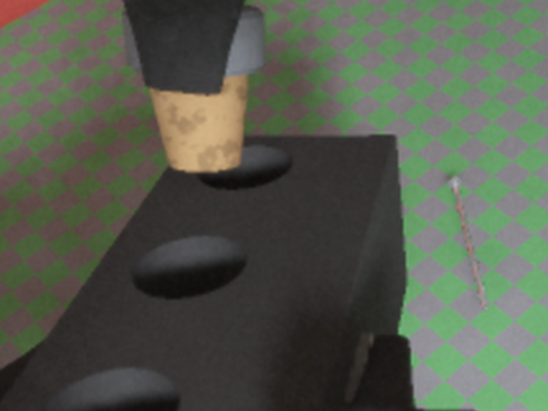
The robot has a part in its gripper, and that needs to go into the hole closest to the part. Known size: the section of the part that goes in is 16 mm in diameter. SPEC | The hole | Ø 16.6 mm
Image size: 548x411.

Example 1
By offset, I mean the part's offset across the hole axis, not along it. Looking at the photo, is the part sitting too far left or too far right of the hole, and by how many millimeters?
Too far left, 6.6 mm

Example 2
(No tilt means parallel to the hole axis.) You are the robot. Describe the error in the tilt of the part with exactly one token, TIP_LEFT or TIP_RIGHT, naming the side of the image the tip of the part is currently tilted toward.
TIP_LEFT

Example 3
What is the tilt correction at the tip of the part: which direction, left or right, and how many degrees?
Right, 8.0°

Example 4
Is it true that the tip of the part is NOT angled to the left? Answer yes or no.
no

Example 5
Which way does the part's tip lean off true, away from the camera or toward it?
Toward
